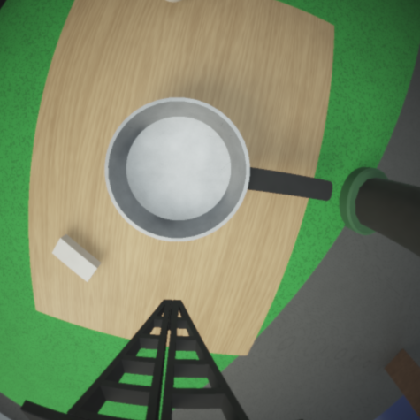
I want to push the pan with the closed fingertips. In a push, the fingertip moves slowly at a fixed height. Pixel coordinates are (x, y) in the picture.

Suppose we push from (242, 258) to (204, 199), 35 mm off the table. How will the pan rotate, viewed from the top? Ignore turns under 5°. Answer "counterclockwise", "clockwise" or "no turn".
no turn
